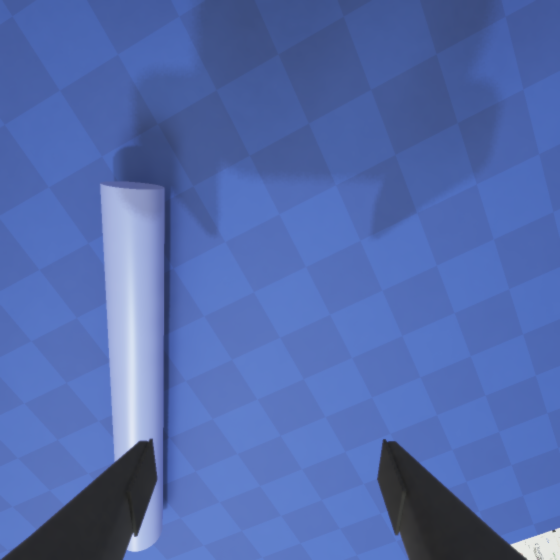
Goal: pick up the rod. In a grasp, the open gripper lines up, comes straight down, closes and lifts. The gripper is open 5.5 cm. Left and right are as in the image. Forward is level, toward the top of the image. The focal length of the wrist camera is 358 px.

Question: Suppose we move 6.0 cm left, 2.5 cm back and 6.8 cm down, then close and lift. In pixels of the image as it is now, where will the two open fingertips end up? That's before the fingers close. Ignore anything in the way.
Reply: (74, 382) and (199, 383)

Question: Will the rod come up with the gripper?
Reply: Yes

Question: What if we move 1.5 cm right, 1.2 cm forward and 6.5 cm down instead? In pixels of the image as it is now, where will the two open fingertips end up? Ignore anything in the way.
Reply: (237, 307) and (373, 309)

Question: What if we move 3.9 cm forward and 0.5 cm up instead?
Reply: (124, 322) and (405, 325)

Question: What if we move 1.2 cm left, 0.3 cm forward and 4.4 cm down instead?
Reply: (160, 353) and (313, 354)
